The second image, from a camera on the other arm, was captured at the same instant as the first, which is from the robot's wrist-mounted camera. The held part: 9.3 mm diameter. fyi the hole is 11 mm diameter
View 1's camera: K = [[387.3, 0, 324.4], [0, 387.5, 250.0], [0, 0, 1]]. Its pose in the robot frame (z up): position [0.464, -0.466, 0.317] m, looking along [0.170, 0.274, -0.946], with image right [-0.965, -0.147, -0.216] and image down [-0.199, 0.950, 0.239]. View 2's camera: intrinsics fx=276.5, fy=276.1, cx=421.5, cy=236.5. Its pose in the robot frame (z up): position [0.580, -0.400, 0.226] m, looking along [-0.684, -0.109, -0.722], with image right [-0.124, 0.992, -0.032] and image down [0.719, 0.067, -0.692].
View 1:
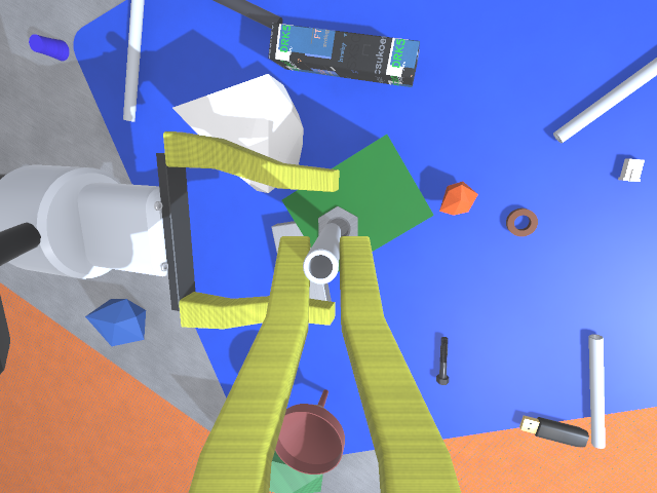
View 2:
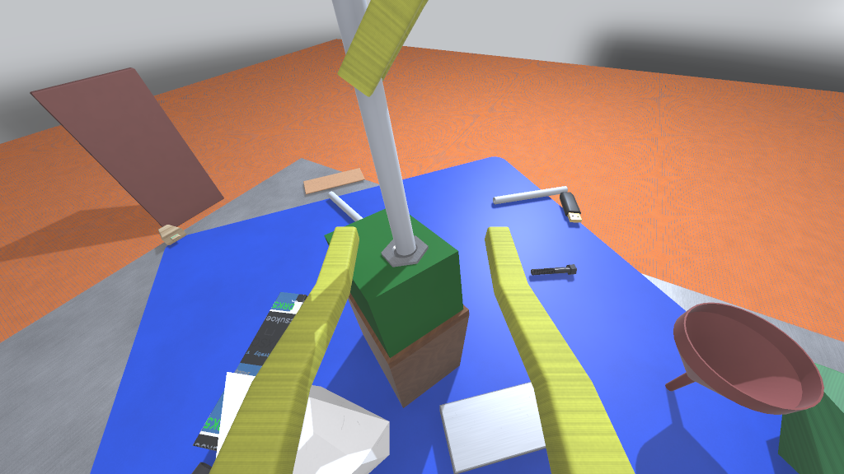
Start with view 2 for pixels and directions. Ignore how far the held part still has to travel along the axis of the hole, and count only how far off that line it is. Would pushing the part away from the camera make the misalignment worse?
No

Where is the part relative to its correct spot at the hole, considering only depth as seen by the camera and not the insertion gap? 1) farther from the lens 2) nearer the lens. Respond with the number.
2

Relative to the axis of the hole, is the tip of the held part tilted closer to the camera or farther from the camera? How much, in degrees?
0°
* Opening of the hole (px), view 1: (338, 229)
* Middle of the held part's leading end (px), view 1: (331, 232)
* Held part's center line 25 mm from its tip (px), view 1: (330, 237)
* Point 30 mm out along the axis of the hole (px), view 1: (337, 234)
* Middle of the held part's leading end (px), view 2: (406, 248)
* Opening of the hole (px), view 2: (404, 249)
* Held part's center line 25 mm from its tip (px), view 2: (395, 202)
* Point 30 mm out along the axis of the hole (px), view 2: (391, 194)
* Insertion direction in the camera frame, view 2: [0.14, 0.79, 0.59]
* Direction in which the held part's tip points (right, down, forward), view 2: [0.14, 0.79, 0.59]
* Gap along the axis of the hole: 3 mm
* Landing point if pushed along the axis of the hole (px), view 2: (407, 253)
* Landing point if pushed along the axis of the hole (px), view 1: (331, 231)

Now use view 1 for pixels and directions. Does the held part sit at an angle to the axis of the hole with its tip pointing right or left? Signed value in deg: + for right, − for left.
0
